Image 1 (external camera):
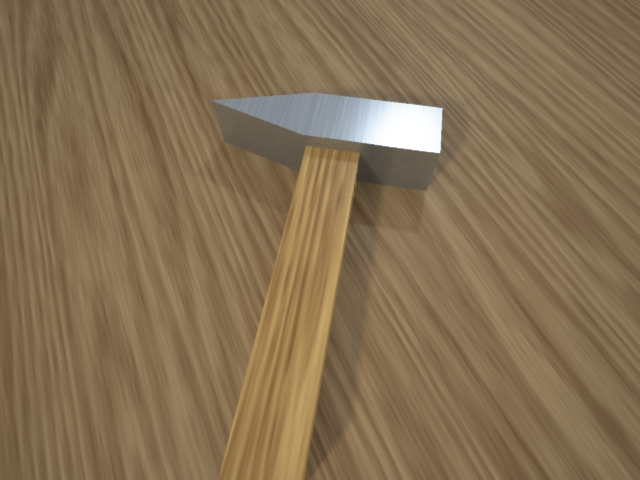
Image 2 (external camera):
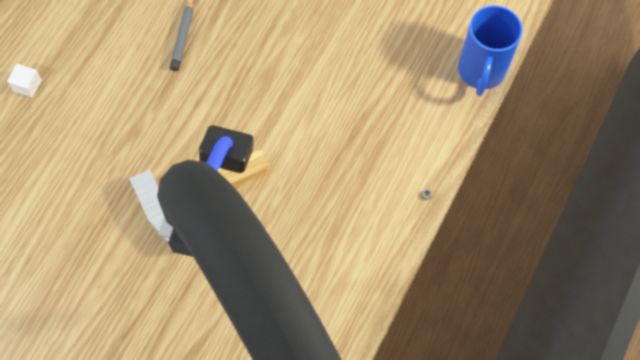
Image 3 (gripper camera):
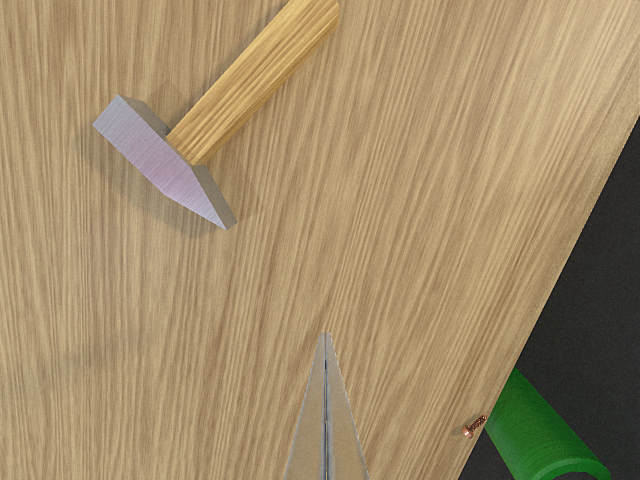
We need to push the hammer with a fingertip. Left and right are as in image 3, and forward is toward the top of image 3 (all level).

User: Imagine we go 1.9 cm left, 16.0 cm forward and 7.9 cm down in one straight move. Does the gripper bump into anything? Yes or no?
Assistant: No
